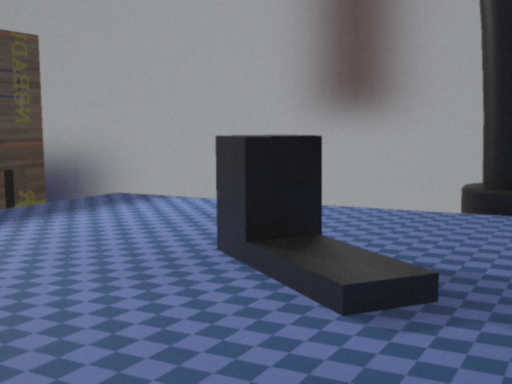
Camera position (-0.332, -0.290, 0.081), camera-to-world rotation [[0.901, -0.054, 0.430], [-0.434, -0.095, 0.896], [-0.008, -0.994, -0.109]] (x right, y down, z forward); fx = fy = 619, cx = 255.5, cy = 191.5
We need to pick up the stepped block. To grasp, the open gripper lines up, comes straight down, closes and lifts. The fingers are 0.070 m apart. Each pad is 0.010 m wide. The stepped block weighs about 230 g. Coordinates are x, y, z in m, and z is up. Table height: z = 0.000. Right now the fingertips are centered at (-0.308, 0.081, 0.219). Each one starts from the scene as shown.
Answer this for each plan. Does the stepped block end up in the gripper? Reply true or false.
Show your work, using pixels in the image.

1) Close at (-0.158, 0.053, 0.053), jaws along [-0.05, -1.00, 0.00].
Open fingertips: (247, 165) and (293, 172)
Their height above the table: 0.053 m
Way in: clear.
The fingers overlap it by 0.021 m from their tips.
Width at the pads: 0.048 m
Once gripped, the pads press on it head-on.
Weight: about 230 g
Center of mass: (283, 213), 0.020 m horizontally from the middle of where it's gripped
The pads can hold that.
Answer: true

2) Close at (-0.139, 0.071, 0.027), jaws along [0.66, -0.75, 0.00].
Open fingertips: (234, 202) and (332, 207)
Their height above the table: 0.027 m
Way in: clear.
The fingers overlap it by 0.047 m from their tips.
They meet a corner or a slope.
That's too steep for friction to hold.
Answer: false

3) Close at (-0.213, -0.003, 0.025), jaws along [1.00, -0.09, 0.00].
Open fingertips: (153, 241) and (285, 231)
Their height above the table: 0.025 m
Way in: clear.
Between the pads: nothing. They close 0.011 m short of it.
Answer: false
